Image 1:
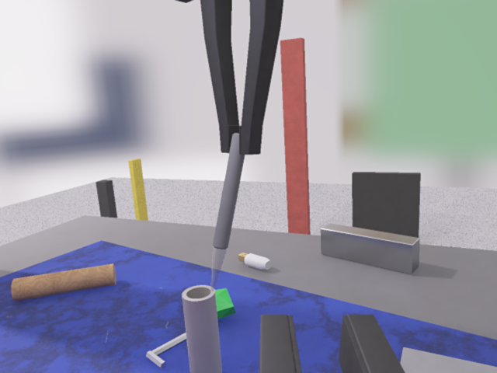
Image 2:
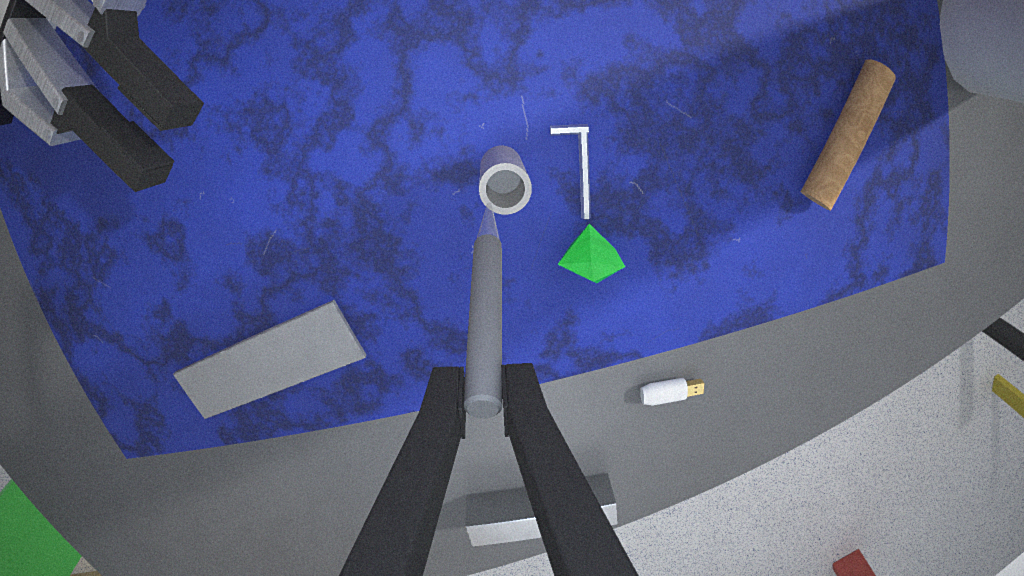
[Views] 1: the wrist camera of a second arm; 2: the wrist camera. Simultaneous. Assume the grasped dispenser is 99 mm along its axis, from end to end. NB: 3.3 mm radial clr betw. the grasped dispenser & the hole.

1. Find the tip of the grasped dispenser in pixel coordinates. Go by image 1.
(212, 290)

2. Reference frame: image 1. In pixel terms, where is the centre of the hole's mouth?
(198, 292)

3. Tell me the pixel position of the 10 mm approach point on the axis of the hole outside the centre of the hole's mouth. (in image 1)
(197, 278)

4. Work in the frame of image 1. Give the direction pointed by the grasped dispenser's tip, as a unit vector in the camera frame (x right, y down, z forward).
[-0.18, 0.98, 0.04]

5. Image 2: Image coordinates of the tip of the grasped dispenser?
(489, 204)

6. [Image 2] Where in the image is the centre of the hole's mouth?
(505, 189)

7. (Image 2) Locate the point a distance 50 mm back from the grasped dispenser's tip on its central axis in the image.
(486, 284)

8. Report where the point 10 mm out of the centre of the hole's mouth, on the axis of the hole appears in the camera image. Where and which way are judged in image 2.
(506, 194)

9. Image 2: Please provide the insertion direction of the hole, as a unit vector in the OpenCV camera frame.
[-0.04, -0.38, 0.92]

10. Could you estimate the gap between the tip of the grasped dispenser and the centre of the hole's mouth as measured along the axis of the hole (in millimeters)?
1.4 mm

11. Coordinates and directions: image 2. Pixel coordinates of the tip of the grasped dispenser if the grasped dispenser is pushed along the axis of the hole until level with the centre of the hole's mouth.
(489, 203)

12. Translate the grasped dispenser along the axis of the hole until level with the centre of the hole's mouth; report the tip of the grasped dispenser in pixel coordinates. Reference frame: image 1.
(212, 292)

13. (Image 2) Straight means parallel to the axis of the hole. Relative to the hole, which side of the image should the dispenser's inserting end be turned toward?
Left

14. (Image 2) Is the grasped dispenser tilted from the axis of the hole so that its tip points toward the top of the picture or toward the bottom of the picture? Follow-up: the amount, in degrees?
Up, 17°

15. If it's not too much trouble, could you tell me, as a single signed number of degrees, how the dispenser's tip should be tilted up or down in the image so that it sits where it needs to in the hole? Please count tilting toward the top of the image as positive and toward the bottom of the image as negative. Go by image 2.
-17°

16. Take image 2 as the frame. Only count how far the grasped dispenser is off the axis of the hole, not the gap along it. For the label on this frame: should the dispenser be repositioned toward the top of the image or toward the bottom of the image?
Top

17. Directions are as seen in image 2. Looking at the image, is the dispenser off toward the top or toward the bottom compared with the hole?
It's off toward the bottom of the image.

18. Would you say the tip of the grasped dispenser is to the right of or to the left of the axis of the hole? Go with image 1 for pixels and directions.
Right
